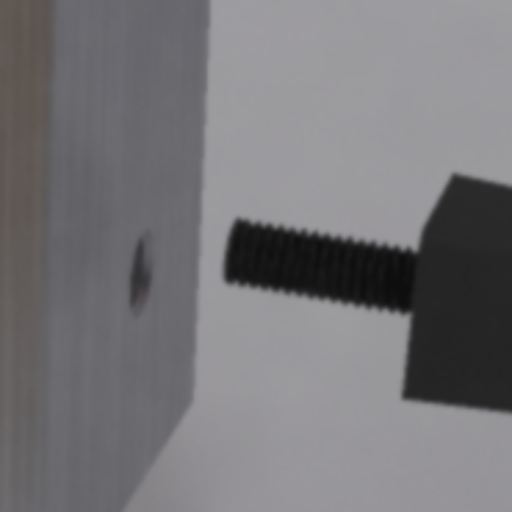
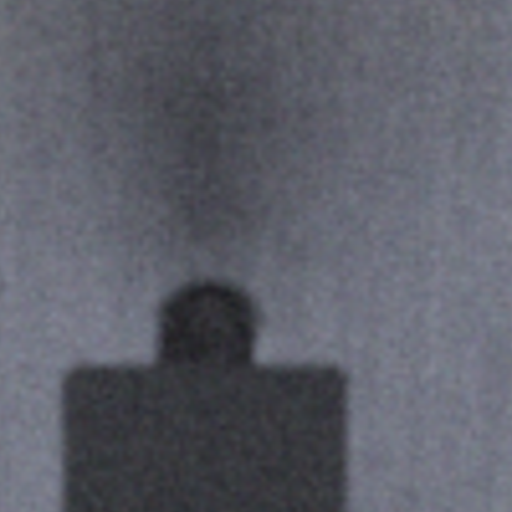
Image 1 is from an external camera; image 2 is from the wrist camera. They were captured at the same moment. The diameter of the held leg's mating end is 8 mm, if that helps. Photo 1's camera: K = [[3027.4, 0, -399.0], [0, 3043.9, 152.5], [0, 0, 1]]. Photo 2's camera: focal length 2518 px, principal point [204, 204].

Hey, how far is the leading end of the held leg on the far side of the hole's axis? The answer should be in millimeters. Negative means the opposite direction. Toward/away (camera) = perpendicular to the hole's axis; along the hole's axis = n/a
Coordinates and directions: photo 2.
-4.4
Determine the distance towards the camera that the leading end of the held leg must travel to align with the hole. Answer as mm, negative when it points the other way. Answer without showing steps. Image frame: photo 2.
-4.4
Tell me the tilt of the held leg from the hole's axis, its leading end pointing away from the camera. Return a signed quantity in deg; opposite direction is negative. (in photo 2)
-2
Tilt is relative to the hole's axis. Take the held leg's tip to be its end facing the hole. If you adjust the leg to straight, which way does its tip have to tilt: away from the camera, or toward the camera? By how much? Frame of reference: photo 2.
Away from the camera, 2 degrees
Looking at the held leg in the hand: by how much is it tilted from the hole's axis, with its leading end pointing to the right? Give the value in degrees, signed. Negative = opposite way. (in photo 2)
0
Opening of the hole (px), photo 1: [141, 273]
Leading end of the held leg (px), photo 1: [231, 250]
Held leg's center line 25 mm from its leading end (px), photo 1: [457, 290]
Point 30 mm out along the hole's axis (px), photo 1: [408, 310]
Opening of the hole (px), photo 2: [209, 332]
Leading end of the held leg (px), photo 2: [205, 339]
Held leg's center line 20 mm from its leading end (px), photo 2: [204, 472]
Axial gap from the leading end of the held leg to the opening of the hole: 10.2 mm
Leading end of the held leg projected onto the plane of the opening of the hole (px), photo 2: [204, 284]
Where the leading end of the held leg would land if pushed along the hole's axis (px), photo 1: [142, 238]
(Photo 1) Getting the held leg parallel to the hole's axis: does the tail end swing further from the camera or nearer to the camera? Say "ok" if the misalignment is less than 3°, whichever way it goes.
ok
